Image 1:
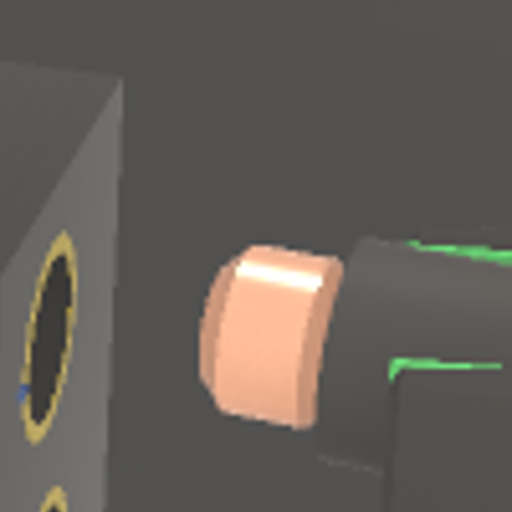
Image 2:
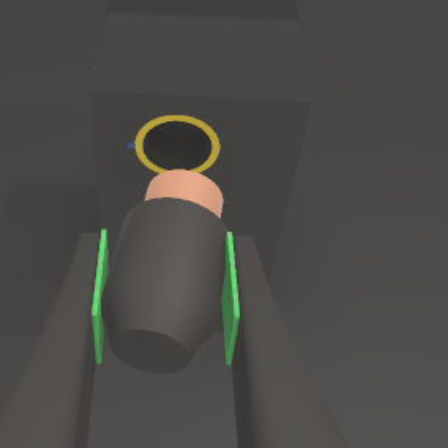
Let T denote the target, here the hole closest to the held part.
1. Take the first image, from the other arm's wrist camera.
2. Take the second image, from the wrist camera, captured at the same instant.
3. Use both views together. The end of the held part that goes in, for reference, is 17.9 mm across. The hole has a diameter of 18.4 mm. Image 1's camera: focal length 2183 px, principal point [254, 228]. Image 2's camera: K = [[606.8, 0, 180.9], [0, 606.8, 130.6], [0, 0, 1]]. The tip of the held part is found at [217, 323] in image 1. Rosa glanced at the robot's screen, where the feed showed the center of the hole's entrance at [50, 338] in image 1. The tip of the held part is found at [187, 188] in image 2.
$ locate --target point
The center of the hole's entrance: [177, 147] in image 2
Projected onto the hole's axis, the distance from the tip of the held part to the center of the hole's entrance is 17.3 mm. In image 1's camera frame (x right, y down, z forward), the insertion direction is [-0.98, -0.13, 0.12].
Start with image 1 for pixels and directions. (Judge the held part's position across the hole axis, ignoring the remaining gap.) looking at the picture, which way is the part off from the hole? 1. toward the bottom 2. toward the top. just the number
2
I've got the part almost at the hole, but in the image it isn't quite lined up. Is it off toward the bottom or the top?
top
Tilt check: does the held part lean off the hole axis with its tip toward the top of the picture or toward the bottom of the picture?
Up
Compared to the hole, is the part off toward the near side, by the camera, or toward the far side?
Toward the far side, 1 mm.
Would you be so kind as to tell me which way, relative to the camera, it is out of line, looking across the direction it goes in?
Away from the camera
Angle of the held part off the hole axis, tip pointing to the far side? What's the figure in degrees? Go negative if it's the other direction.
7
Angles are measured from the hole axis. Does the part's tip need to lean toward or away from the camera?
It needs to lean toward the camera.
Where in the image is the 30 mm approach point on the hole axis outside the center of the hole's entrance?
[330, 378]
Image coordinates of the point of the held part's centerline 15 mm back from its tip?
[355, 350]
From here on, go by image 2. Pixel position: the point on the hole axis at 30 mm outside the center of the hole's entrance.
[172, 238]
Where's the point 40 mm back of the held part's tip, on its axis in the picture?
[152, 340]
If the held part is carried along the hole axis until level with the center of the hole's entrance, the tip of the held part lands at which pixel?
[188, 139]
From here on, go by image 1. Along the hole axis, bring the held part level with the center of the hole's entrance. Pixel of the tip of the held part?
[57, 301]
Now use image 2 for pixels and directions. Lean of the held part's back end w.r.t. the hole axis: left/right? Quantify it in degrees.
Left, 8°
